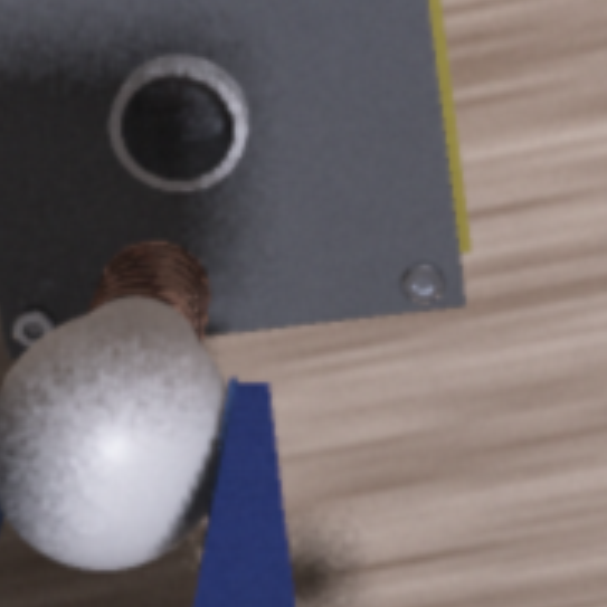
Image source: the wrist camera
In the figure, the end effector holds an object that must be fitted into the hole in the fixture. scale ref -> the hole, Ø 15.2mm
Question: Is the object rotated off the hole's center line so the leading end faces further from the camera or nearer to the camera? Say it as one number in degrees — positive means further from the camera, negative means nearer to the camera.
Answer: -1
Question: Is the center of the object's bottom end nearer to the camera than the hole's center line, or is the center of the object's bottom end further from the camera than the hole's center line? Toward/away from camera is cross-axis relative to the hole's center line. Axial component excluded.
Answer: further
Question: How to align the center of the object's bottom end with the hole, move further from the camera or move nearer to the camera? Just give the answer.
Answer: nearer
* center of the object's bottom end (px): [156, 288]
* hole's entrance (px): [177, 129]
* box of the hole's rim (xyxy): [120, 75, 234, 181]
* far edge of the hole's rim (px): [161, 178]
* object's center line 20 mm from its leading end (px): [129, 382]
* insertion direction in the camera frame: [0.00, -0.27, 0.96]
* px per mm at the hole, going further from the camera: 7.0
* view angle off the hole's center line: 24°
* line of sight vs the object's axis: 31°
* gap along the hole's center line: 17.3 mm
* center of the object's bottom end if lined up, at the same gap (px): [157, 185]
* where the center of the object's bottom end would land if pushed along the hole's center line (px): [176, 224]
